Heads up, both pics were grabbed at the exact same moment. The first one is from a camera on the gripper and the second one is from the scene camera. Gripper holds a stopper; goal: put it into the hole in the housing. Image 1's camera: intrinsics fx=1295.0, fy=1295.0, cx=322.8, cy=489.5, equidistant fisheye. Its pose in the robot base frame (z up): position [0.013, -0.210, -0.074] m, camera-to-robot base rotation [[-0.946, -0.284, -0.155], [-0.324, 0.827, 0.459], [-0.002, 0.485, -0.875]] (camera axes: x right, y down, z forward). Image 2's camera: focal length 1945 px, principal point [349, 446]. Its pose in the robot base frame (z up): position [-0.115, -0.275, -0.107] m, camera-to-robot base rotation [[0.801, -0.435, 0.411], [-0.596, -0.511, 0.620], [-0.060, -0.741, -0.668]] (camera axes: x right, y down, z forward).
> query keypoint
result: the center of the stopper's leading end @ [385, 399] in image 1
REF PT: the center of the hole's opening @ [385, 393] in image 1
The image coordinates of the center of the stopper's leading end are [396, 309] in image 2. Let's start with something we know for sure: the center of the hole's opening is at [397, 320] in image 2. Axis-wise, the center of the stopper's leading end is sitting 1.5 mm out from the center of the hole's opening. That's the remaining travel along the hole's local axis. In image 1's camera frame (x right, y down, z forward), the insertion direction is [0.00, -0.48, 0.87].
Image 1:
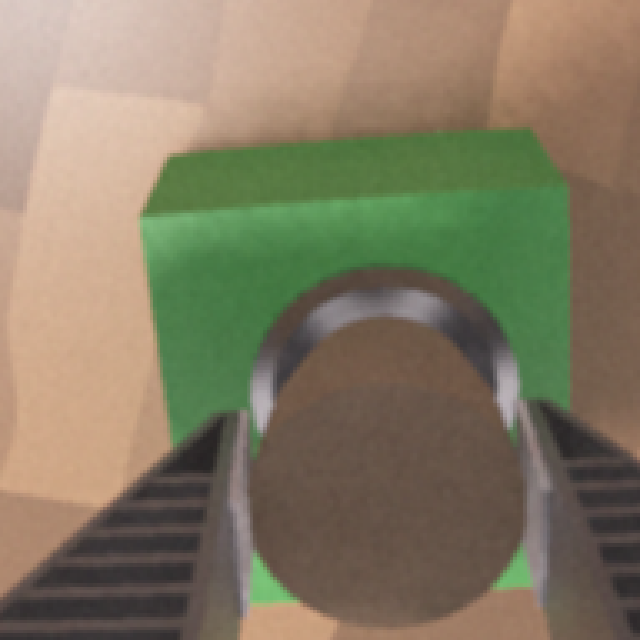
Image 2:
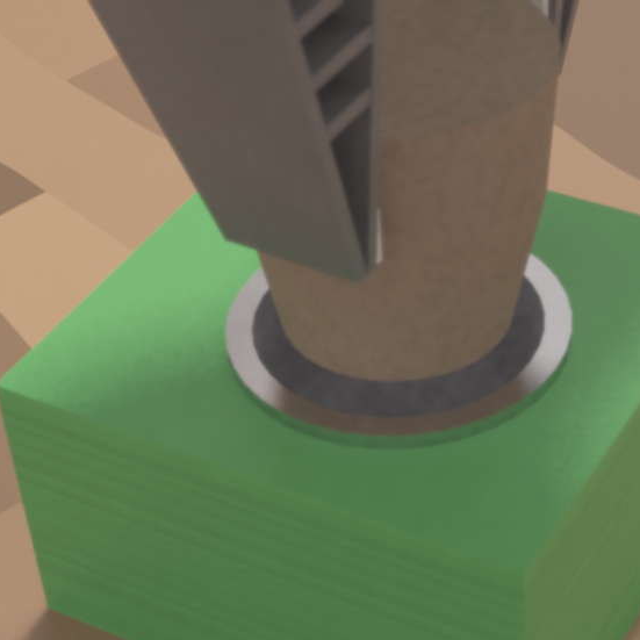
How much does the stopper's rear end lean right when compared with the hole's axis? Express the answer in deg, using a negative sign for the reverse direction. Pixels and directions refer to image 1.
-2
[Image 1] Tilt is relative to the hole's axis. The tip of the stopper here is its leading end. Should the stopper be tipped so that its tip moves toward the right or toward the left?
Its tip should move toward the left.
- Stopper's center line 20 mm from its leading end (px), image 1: [386, 467]
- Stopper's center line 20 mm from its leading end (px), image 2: [391, 148]
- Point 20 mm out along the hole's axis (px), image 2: [389, 165]
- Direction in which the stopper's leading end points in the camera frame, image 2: [0.04, 0.76, 0.65]
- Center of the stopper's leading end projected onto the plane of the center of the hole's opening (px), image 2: [397, 320]
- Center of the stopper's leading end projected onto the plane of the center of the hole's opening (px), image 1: [385, 394]
